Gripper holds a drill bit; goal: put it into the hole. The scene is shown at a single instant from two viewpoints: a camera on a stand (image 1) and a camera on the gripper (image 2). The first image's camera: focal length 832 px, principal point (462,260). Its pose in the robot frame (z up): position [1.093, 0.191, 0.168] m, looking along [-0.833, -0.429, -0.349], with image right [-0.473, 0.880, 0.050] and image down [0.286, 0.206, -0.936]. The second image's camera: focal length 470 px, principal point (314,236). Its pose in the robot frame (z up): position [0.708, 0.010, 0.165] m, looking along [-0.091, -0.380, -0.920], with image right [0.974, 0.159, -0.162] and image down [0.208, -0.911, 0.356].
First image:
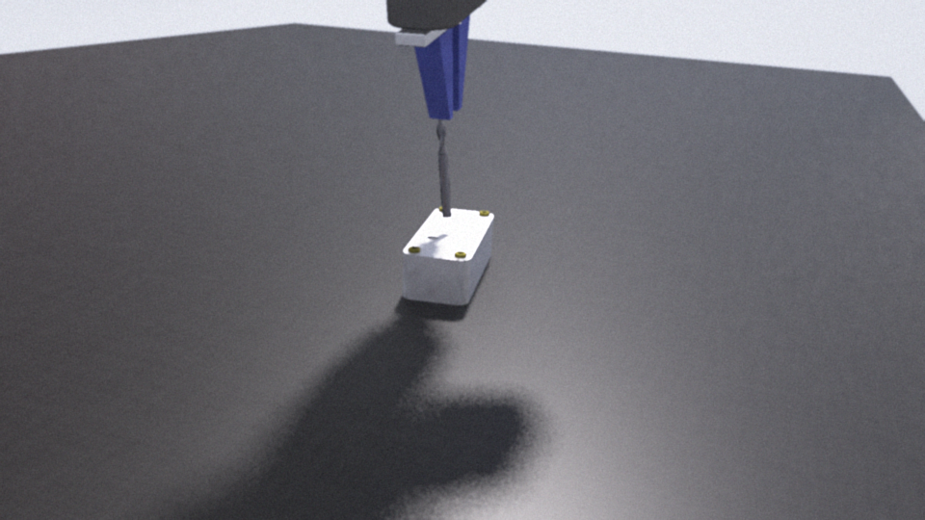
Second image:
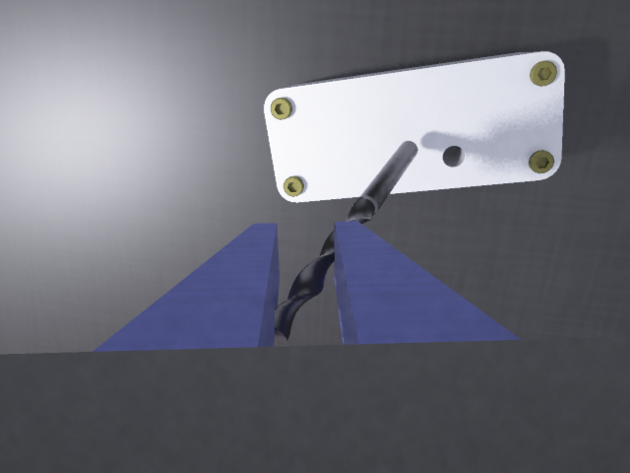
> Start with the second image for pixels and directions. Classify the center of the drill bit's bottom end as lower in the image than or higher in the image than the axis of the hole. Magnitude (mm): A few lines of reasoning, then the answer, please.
Leading end at (409,148), hole at (453,156)
Gap along the axis ≈ 7.8 mm
Pushed straight in, it lands at (408,143)
Its miss has a component of 11.3 px toward the top of the picture
Scale that way ≈ 3.43 px/mm
Offset = 11.3 / 3.43 = 3.3 mm
So: 3.3 mm higher
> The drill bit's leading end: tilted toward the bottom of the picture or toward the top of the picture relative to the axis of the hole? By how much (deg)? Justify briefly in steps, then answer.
Leading end at (409,148)
50 mm back along its center line: (338,244)
If it were straight, that would be at (415,200)
The difference has a component of 54.0 px toward the bottom of the picture
At about 4.98 px/mm, that's 54.0 / 4.98 = 10.8 mm
Its rear end leans asin(10.8 / 50) = 12° that way, so its leading end points toward the top of the picture
So: 12° up
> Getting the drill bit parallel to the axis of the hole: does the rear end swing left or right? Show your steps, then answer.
Leading end at (409,148)
50 mm back along its center line: (338,244)
If it were straight, that would be at (415,200)
The difference has a component of 75.2 px left
At about 5.31 px/mm, that's 75.2 / 5.31 = 14.2 mm
Its rear end leans asin(14.2 / 50) = 16° that way, so its leading end points right
So: Right
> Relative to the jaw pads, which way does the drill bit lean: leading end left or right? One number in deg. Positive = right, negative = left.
27
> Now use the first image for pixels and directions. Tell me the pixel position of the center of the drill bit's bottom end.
(447,217)
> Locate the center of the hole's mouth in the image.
(432,237)
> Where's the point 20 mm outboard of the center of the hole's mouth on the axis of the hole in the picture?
(433,201)
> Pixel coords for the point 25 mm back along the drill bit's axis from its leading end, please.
(444,171)
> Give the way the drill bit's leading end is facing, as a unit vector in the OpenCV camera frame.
[0.07, 1.00, 0.01]
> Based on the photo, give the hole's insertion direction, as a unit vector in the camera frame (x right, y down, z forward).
[-0.05, 0.94, 0.35]
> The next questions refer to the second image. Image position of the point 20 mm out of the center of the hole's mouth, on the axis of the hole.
(462,172)
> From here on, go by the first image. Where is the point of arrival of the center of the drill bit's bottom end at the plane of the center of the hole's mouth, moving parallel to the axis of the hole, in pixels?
(446,231)
